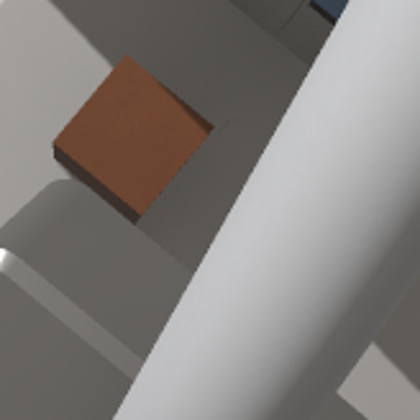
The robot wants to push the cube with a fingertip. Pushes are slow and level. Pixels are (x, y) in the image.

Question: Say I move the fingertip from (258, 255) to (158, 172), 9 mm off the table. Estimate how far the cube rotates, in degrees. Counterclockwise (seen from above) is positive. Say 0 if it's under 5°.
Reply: 0
